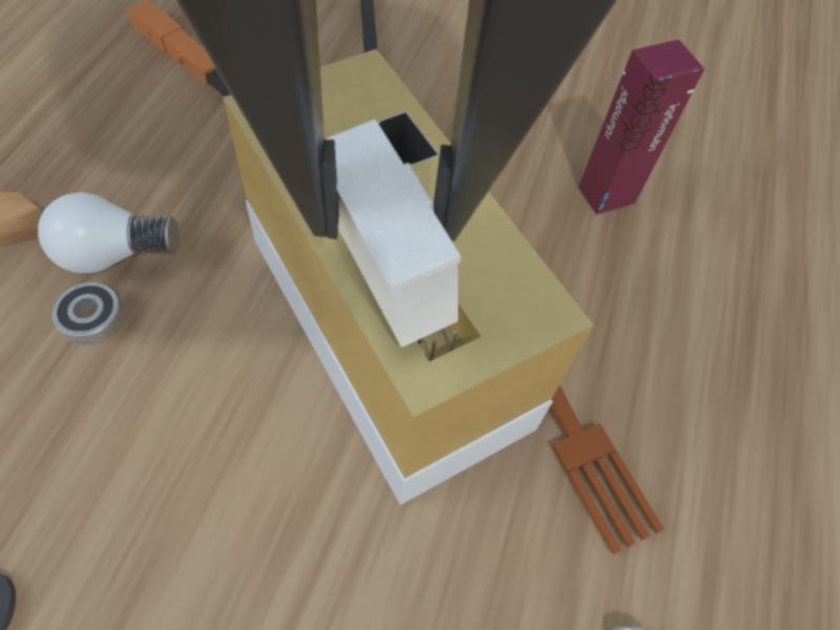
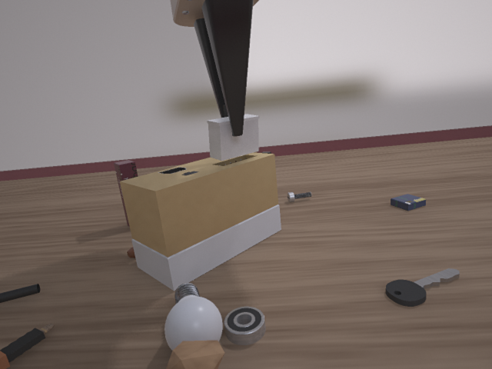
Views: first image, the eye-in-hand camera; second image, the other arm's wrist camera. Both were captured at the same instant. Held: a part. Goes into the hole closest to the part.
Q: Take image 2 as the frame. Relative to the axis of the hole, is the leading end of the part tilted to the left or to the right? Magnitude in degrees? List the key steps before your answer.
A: Leading end at (235, 154)
10 mm back along its center line: (234, 142)
If it were straight, that would be at (233, 142)
The difference has a component of 1.0 px to the right
At about 1.25 px/mm, that's 1.0 / 1.25 = 0.8 mm
Its back end leans asin(0.8 / 10) = 5° that way, so its leading end points to the left
So: 5 degrees left
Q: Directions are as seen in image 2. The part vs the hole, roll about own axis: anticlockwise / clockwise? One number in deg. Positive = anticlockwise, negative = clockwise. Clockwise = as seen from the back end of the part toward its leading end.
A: -4
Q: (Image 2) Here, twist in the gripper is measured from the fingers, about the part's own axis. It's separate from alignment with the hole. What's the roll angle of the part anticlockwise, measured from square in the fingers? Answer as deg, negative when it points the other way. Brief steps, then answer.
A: Across its leading end, its midline runs from (215, 159) to (252, 149)
Square in the fingers, that would run from (211, 156) to (258, 152)
So it's rolled about 26° anticlockwise
So: 26
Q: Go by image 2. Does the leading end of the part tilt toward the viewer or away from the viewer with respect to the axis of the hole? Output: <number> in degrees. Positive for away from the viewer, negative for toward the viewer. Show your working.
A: If it were straight, the part would be seen about 80° from end-on
It's seen about 74° from end-on
Its back end leans 80 - 74 = 6° toward the viewer, so its leading end points away from the viewer
So: 6
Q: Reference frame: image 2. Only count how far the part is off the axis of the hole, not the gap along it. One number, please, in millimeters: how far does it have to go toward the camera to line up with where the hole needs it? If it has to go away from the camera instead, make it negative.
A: -5.5 mm
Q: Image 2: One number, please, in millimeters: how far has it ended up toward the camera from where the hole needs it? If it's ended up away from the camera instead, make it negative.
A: +5.5 mm
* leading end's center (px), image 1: (394, 270)
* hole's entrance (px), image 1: (415, 288)
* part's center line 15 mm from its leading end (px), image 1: (388, 236)
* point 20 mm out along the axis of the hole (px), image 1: (420, 239)
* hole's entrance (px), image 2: (235, 160)
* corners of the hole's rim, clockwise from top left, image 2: (211, 164), (245, 154), (257, 155), (223, 166)
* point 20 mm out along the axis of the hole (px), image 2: (232, 136)
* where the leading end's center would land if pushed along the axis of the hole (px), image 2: (235, 161)
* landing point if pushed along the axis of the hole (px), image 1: (393, 284)
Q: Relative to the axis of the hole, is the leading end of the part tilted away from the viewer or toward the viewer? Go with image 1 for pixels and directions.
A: away
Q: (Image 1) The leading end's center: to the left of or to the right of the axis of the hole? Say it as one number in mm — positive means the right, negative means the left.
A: -5.5
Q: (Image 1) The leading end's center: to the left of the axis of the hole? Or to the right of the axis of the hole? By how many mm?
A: 5.5 mm left
